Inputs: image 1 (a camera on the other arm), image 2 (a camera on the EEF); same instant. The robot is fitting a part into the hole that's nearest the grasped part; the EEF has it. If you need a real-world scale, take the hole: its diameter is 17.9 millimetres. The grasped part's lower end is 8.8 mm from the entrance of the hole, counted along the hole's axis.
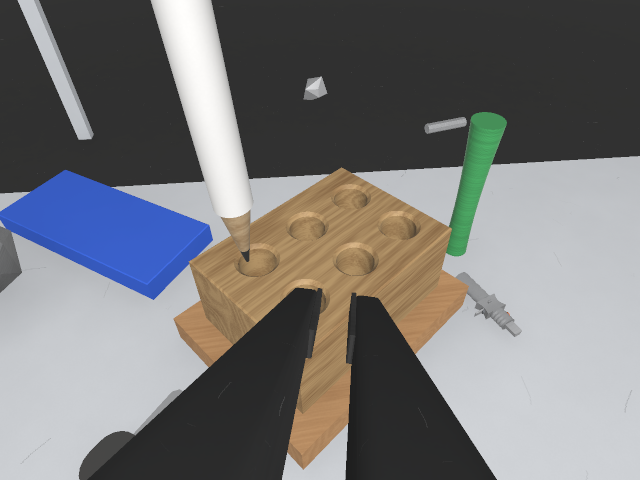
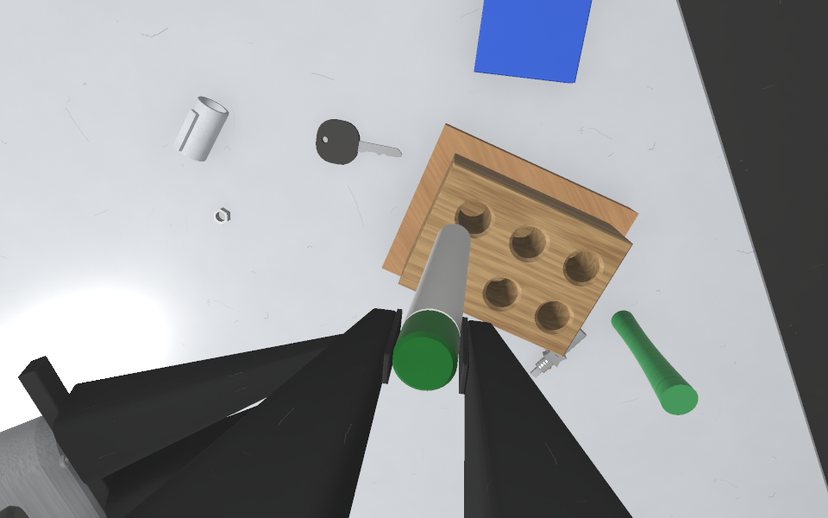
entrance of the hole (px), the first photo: (257, 259)
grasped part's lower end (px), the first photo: (247, 260)
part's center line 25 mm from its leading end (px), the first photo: (237, 219)
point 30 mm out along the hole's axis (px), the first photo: (249, 210)
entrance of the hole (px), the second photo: (474, 218)
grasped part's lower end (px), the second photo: (457, 224)
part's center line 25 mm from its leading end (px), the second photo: (454, 236)
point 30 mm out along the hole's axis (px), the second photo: (476, 233)
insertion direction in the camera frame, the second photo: [0.09, -0.31, 0.95]
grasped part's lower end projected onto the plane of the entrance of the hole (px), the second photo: (457, 220)
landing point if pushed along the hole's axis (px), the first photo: (250, 274)
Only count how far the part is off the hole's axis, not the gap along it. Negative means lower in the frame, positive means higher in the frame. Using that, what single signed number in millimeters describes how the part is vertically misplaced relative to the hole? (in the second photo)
-1.2 mm
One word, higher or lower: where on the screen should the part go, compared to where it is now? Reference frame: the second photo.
higher
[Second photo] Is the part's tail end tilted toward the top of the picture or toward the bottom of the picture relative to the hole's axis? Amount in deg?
1.5 deg up
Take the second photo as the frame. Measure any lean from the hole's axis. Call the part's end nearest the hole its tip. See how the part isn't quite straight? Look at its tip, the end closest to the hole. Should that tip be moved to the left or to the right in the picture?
Left
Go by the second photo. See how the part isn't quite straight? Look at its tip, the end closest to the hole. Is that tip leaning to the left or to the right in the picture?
Right
